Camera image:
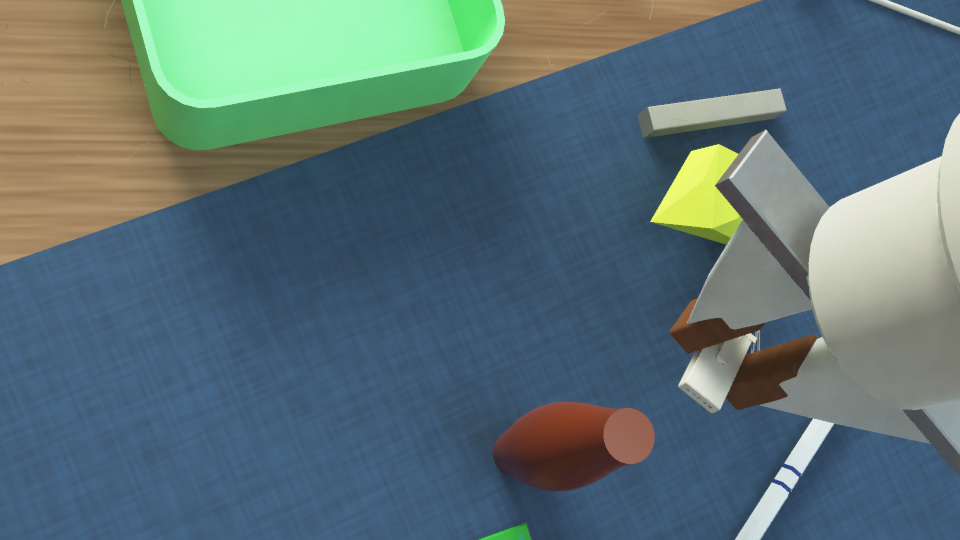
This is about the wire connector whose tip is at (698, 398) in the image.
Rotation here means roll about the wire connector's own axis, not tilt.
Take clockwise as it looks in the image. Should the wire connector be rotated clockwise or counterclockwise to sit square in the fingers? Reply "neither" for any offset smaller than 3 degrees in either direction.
clockwise
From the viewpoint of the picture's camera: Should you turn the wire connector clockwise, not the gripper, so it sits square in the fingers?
yes
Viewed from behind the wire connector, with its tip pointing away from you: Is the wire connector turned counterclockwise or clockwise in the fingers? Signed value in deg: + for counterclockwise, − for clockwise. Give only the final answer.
-8
